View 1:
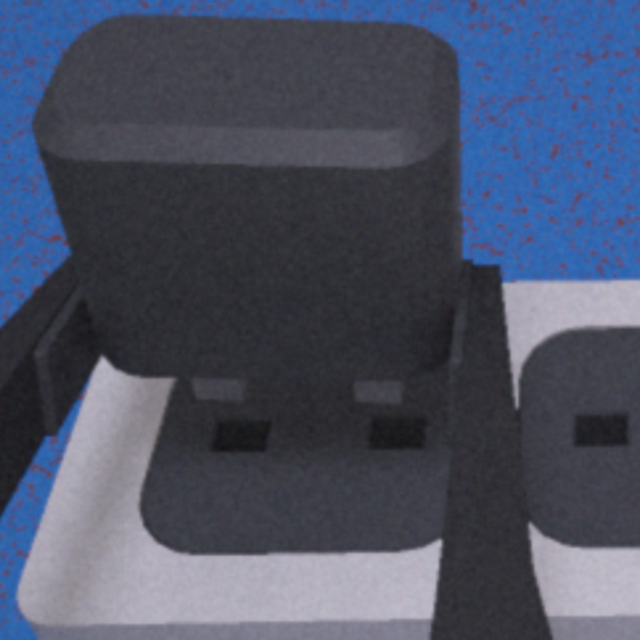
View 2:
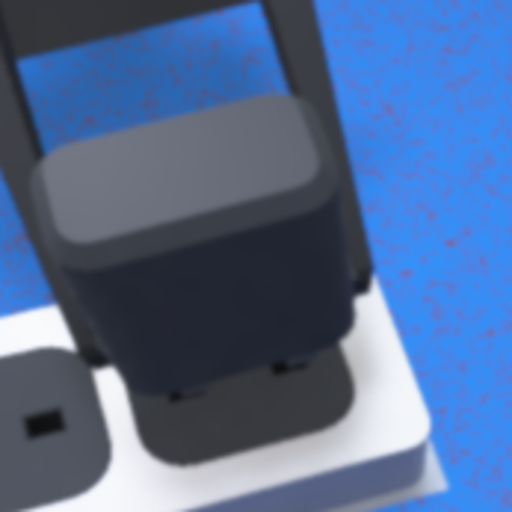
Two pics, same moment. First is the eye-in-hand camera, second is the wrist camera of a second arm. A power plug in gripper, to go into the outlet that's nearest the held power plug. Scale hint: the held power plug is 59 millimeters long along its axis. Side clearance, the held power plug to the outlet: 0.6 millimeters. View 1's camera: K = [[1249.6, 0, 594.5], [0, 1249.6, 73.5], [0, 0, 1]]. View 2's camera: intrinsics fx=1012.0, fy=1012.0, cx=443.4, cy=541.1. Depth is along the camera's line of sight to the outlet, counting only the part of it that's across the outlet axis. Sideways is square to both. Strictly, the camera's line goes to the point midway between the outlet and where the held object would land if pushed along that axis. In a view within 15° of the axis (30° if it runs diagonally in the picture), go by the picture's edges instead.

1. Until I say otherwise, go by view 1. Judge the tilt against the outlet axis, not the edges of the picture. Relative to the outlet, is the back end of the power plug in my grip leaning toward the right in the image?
Yes

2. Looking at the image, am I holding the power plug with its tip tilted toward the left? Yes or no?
Yes

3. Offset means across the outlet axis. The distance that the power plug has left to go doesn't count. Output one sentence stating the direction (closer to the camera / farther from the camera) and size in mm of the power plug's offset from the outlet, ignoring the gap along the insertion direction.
The power plug is 3.9 mm farther from the camera.

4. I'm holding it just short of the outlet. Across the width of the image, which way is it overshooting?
To the left.

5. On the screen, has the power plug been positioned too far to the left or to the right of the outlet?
It has been positioned too far to the left.

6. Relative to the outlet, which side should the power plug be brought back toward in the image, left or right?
Right
